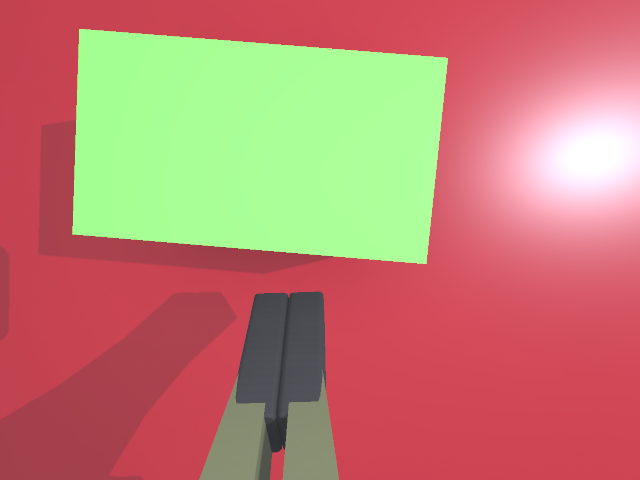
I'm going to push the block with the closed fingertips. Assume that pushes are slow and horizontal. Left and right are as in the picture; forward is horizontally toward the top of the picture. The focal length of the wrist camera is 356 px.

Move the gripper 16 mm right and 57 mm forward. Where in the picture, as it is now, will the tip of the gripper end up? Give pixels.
(350, 90)

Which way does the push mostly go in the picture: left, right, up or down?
up

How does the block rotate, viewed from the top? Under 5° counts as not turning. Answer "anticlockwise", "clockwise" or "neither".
anticlockwise
